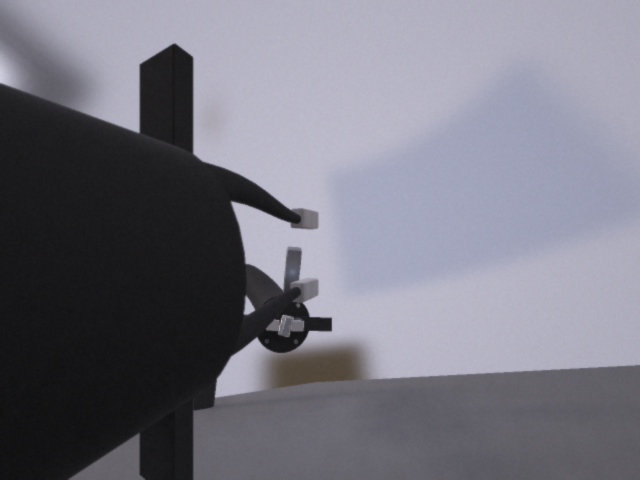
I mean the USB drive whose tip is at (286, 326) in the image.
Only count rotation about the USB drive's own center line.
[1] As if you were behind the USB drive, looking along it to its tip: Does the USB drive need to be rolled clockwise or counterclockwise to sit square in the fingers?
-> clockwise
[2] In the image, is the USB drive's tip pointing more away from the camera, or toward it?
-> toward
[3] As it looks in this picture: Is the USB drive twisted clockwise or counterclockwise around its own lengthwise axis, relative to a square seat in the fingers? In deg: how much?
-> 11° clockwise
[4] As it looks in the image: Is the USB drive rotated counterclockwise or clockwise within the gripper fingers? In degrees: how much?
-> 11° clockwise
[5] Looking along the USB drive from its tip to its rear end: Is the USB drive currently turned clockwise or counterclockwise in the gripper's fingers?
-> clockwise
